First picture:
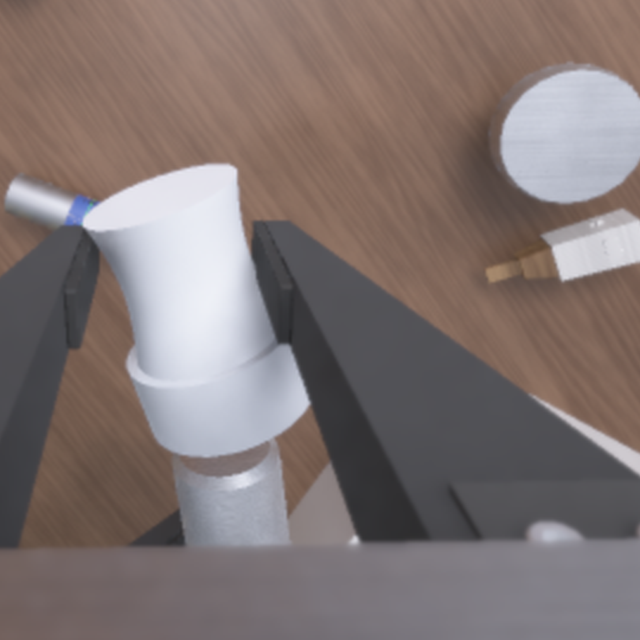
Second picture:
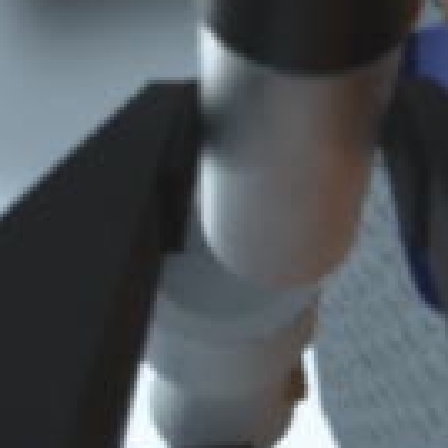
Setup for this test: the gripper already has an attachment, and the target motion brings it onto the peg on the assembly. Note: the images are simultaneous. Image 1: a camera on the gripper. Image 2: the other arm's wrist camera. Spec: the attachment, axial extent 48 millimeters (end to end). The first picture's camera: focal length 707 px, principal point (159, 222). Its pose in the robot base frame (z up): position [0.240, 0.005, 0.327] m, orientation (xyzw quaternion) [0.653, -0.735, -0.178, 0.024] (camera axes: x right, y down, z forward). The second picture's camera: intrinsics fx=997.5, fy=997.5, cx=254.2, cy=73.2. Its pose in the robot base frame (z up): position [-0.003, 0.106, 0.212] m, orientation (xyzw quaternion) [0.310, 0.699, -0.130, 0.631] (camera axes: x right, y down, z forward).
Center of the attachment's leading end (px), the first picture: (231, 401)
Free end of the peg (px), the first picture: (224, 447)
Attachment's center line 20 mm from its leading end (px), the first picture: (203, 320)
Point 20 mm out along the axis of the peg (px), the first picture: (213, 372)
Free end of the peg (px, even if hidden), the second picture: (280, 222)
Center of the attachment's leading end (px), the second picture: (222, 257)
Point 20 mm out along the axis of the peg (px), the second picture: (274, 275)
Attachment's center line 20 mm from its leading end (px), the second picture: (222, 320)
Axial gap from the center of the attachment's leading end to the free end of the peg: 17.6 mm
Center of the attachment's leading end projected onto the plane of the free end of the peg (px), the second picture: (223, 209)
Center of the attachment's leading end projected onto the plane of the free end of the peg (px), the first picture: (241, 470)
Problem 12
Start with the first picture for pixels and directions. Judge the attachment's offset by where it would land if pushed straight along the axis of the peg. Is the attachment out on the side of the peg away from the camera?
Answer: No
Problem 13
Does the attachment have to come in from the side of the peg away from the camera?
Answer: No
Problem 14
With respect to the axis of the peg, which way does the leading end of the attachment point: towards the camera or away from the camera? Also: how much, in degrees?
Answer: 0.3 degrees away
